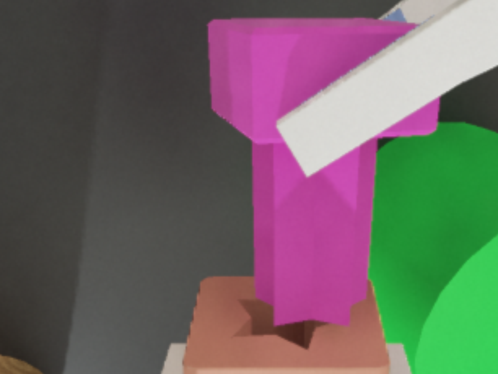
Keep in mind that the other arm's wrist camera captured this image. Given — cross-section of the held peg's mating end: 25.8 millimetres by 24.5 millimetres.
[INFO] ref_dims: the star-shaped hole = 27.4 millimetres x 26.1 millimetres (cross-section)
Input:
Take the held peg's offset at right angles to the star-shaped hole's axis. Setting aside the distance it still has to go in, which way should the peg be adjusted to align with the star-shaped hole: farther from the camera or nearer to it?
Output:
Nearer
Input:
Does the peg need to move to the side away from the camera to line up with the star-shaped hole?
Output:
No
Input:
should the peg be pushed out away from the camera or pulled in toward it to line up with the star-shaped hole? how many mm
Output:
pulled in toward the camera, 3.4 mm
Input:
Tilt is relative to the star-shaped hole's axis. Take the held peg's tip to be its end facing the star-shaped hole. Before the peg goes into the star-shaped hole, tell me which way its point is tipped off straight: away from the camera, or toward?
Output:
Toward
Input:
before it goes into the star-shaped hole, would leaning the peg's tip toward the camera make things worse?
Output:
yes
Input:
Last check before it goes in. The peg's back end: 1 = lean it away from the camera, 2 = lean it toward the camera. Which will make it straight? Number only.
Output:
2
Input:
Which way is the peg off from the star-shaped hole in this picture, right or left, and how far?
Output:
Right, 5.5 mm
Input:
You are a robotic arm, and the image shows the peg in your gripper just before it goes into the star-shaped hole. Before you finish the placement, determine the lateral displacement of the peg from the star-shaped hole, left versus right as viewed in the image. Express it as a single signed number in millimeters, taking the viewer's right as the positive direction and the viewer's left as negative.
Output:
+5.5 mm
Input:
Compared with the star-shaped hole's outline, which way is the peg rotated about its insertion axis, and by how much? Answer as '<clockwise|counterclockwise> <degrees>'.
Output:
counterclockwise 17
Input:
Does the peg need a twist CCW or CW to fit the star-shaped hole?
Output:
It needs a 17° twist CW.
